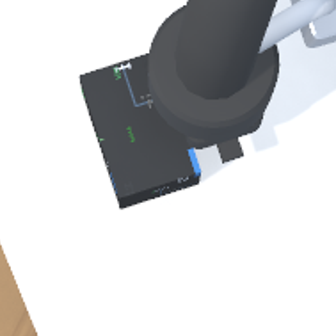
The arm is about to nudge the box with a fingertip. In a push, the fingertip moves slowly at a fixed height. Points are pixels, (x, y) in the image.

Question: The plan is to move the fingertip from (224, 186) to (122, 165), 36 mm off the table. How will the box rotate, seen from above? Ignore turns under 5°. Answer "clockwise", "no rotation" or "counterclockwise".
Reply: clockwise

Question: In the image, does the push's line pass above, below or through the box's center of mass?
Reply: Below it

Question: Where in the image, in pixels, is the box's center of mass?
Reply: (140, 130)

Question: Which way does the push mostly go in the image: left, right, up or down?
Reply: left
